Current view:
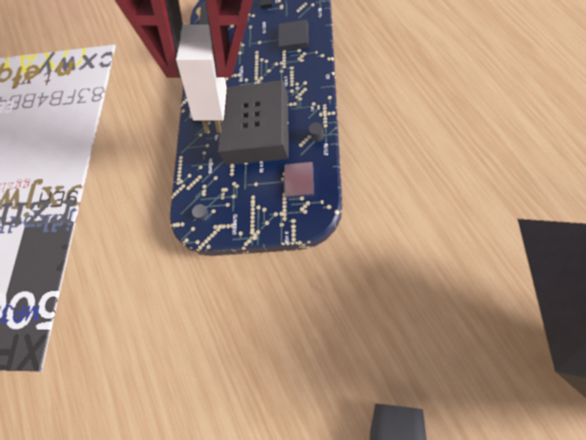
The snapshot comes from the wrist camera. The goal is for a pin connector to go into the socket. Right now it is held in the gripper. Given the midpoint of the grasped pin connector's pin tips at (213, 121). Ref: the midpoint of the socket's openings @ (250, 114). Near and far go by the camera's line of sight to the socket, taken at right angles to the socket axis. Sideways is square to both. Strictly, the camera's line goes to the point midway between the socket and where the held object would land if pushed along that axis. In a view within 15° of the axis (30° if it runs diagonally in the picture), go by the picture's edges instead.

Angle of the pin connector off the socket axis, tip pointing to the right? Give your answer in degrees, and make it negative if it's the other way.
-11
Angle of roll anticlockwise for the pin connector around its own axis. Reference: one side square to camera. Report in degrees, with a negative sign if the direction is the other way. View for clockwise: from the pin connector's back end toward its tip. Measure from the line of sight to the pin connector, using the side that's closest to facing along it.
-14
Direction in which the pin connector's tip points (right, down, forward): [0.00, 0.47, 0.88]
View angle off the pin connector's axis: 41°
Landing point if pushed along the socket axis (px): (216, 125)
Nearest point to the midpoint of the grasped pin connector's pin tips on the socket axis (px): (248, 109)
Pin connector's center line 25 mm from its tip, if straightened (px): (179, 60)
